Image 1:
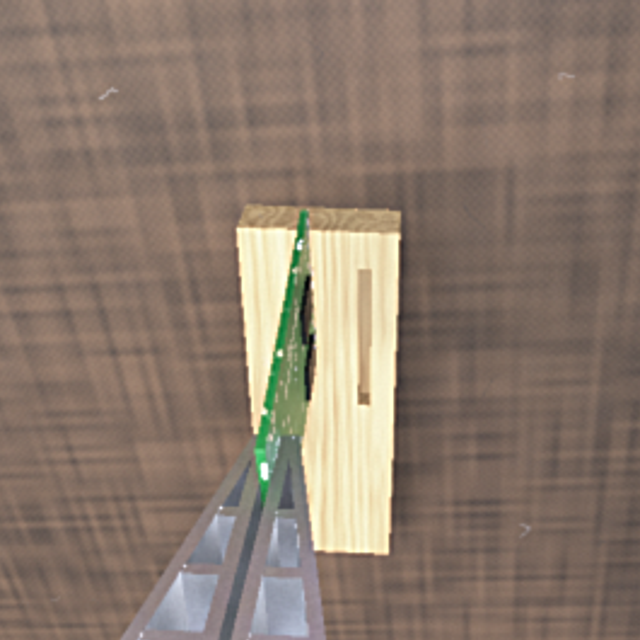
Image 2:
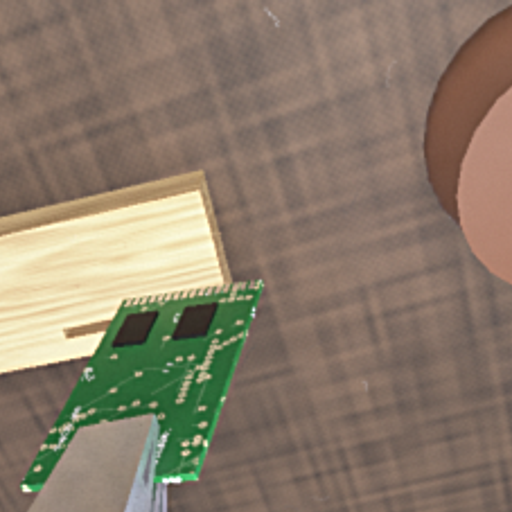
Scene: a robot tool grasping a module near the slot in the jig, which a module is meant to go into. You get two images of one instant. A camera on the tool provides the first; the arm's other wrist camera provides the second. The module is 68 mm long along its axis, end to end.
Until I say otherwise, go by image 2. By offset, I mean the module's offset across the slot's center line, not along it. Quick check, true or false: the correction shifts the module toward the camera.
False
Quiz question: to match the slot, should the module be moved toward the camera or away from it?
Away from it
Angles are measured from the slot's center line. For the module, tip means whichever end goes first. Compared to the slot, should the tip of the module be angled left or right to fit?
Left.
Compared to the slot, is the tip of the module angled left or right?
Right.
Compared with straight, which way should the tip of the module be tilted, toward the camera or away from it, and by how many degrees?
Away from the camera, 4°
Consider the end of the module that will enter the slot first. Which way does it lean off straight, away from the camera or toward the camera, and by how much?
Toward the camera, 4°
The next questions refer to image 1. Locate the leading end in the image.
(309, 282)
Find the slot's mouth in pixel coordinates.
(364, 340)
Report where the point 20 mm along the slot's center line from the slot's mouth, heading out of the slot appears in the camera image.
(358, 385)
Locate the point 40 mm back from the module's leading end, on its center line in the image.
(288, 410)
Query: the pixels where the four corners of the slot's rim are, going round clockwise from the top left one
(358, 268), (372, 269), (370, 405), (357, 405)
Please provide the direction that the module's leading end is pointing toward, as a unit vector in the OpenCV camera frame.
[0.05, -0.77, 0.64]
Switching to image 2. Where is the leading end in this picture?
(192, 292)
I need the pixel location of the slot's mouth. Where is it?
(129, 320)
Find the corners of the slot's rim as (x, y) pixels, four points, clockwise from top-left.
(62, 329), (194, 301), (198, 312), (66, 339)
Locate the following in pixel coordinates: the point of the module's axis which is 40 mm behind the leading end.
(146, 392)
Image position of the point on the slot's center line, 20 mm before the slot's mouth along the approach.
(118, 362)
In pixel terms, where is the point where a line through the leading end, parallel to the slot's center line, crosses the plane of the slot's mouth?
(196, 264)
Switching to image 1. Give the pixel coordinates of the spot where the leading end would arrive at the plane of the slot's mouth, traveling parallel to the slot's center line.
(316, 254)
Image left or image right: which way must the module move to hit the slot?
Image right
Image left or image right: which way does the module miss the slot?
Image left
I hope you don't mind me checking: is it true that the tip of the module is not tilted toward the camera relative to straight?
No
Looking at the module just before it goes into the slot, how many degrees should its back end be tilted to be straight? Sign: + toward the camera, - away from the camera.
+9°
